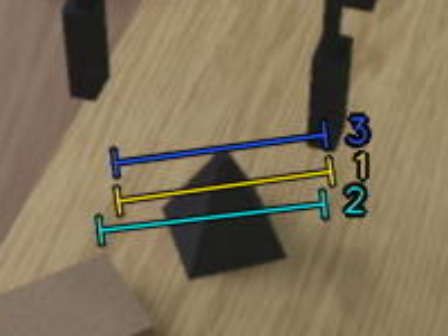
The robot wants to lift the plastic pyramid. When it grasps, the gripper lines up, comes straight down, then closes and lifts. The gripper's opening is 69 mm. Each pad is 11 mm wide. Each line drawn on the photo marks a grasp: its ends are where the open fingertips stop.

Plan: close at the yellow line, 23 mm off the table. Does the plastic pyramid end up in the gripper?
Yes.
